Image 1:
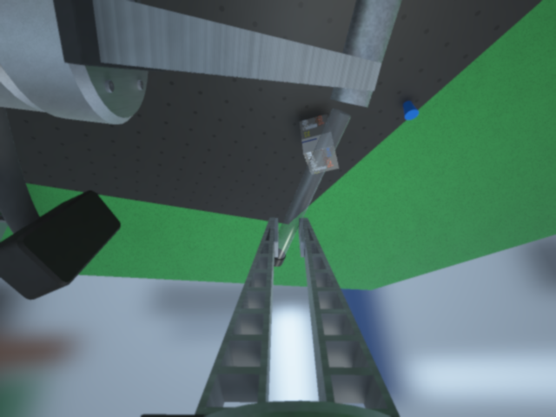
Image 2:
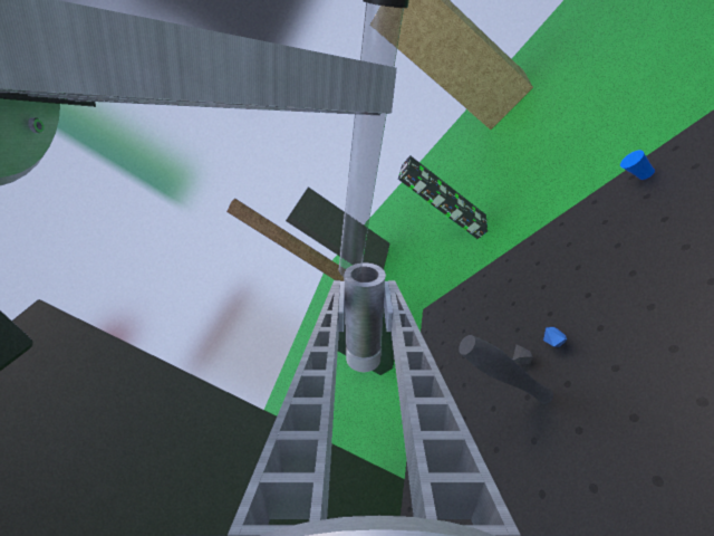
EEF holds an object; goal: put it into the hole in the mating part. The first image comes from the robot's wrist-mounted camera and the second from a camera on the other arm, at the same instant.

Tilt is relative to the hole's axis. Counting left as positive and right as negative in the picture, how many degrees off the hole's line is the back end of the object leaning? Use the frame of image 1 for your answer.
9°

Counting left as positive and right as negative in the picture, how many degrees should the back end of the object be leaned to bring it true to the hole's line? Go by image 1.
-9°

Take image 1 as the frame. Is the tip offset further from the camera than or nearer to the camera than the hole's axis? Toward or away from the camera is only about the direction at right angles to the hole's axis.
Nearer

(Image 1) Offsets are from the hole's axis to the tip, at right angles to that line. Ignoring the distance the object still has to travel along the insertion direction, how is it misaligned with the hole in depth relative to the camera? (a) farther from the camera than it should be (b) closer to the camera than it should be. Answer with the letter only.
b

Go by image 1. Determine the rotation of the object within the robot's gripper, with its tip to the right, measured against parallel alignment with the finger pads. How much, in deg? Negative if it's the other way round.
20

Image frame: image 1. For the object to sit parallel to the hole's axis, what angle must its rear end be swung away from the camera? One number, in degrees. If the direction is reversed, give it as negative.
-4

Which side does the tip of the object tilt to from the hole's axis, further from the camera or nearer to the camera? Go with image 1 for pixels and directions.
Nearer

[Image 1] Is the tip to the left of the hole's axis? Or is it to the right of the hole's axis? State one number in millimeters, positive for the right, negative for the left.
-2

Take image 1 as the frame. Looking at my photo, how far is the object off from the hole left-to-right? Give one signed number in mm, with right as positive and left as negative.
-2 mm

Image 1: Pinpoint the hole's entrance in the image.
[348, 103]

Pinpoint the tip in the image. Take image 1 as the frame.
[341, 112]

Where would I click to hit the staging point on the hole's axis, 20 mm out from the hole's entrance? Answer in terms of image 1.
[337, 140]

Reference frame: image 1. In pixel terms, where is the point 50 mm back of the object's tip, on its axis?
[304, 194]

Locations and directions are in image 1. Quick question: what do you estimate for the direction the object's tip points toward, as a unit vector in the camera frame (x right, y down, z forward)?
[0.33, -0.81, -0.49]

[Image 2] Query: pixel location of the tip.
[349, 271]

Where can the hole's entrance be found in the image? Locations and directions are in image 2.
[364, 274]

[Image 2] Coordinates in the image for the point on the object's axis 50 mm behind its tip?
[362, 172]

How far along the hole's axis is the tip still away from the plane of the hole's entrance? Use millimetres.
5 mm

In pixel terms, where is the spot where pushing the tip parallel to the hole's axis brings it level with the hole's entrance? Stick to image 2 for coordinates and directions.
[349, 280]

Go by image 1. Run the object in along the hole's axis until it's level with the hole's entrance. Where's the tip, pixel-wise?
[344, 102]

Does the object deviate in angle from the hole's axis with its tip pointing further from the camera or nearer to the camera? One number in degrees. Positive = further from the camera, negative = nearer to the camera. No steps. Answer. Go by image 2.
8

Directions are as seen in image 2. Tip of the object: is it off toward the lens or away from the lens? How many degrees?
Away from the lens, 8°
